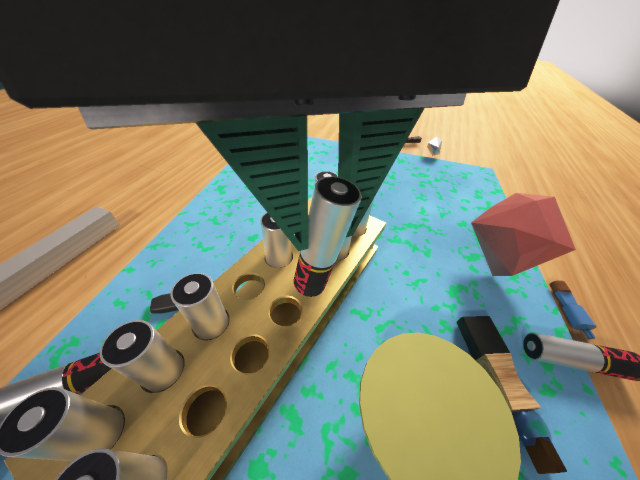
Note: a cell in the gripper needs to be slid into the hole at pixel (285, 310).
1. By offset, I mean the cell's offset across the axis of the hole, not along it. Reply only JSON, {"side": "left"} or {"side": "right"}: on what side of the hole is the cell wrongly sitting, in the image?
{"side": "right"}

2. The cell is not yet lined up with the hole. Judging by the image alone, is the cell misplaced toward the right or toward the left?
Toward the right

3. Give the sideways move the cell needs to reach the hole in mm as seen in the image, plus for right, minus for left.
-13.8 mm

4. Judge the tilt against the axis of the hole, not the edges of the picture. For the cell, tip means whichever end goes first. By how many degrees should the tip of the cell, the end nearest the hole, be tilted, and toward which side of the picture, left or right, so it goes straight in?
7.7° to the right

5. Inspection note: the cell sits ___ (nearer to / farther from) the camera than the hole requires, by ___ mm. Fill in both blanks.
Farther from, 6.8 mm
